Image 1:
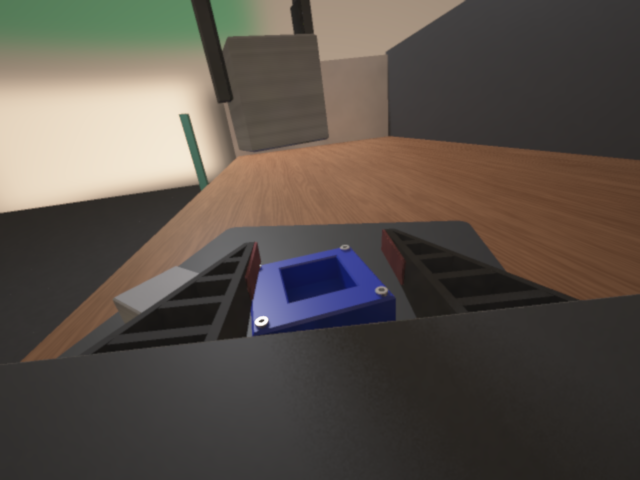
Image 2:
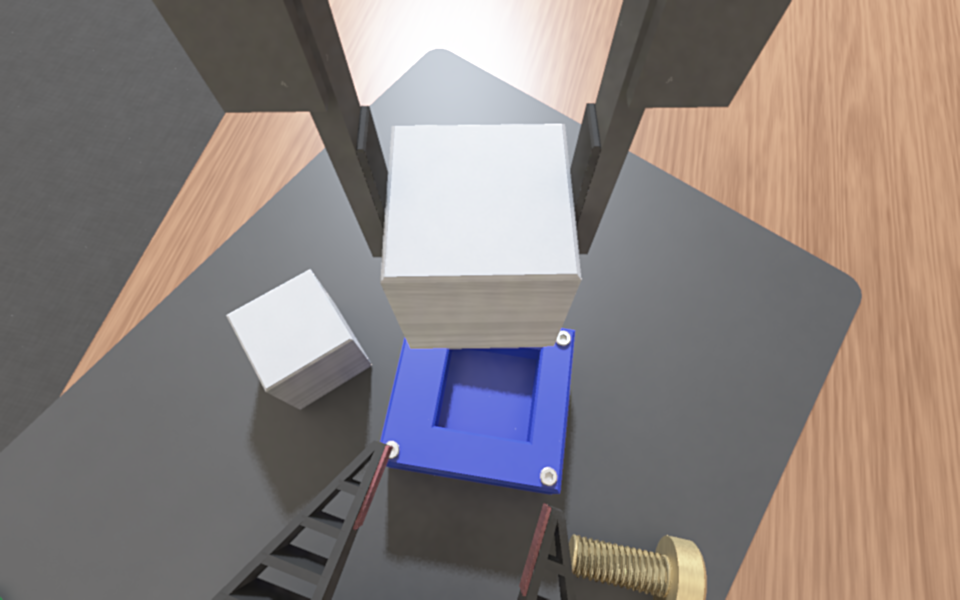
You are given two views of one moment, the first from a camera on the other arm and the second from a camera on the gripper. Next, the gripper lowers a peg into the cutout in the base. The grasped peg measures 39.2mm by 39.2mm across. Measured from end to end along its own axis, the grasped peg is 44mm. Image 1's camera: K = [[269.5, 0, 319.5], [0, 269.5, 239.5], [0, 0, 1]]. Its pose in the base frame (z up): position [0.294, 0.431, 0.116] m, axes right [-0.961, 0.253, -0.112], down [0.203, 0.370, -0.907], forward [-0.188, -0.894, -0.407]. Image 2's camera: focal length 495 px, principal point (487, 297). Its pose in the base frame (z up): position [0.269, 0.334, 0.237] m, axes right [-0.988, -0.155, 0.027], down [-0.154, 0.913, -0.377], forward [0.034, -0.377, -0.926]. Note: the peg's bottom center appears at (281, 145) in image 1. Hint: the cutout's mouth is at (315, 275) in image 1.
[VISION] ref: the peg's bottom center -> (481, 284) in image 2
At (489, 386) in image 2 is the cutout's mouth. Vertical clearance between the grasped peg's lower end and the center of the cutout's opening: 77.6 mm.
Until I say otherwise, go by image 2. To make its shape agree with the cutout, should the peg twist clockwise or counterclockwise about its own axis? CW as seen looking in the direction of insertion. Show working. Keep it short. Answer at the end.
Across its bottom, its midline runs from (416, 285) to (545, 283)
Matched to the cutout, that would run from (418, 275) to (544, 293)
So it's rolled about 10° counterclockwise
So: Clockwise
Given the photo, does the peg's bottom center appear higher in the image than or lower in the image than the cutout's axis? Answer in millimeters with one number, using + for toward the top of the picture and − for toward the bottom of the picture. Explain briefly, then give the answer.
Bottom at (481, 284), cutout at (489, 386)
Gap along the axis ≈ 77.6 mm
Pushed straight in, it lands at (478, 355)
Its miss has a component of 30.4 px toward the top of the picture
Scale that way ≈ 2.28 px/mm
Offset = 30.4 / 2.28 = 13.3 mm
So: +13.3
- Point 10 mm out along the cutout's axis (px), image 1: (313, 261)
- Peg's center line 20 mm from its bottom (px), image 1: (273, 104)
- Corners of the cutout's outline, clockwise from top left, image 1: (280, 268), (336, 255), (357, 285), (288, 302)
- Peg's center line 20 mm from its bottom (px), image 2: (480, 250)
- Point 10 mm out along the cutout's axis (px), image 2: (490, 381)
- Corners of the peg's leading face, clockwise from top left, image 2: (419, 229), (541, 228), (549, 344), (414, 346)
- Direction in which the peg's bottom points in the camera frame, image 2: [-0.01, 0.40, 0.92]
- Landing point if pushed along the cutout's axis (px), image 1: (301, 269)
